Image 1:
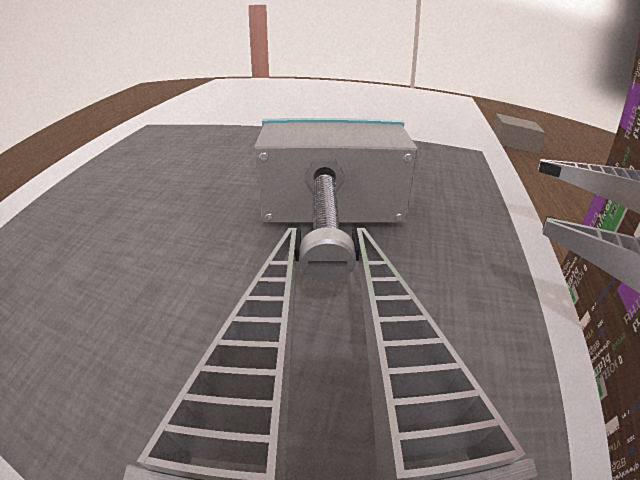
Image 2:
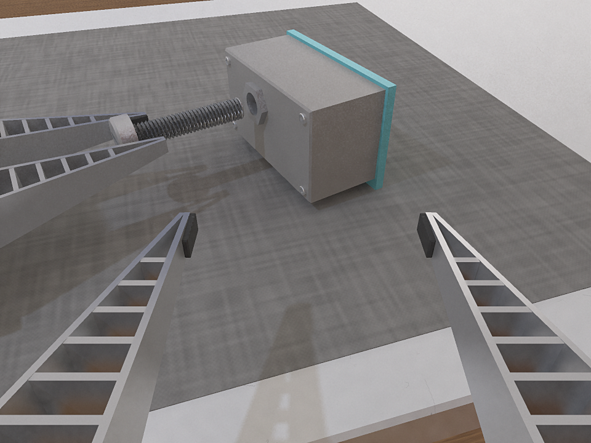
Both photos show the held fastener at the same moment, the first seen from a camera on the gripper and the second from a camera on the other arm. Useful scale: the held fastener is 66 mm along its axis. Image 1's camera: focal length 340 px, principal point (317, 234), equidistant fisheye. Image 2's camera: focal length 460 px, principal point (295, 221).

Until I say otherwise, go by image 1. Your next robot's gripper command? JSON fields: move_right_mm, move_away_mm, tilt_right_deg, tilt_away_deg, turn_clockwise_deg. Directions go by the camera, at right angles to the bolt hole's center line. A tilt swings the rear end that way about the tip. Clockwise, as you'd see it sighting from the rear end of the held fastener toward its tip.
{"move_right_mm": 0.0, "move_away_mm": -0.2, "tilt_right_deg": 0, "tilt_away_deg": 0, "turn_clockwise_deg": 0}

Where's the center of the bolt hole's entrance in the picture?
(324, 177)

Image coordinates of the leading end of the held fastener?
(324, 183)

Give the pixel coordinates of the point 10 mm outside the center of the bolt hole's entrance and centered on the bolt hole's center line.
(325, 185)

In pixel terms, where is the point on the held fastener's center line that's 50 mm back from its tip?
(326, 239)

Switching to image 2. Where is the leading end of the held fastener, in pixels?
(239, 108)

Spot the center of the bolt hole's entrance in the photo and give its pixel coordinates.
(251, 104)

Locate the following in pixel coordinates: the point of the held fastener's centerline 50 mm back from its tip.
(148, 132)

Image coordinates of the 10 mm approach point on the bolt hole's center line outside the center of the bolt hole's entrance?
(235, 108)

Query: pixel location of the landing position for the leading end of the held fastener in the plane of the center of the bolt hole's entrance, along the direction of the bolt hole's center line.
(251, 104)

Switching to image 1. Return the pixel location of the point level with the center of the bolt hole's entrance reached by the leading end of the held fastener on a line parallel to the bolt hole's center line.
(324, 177)
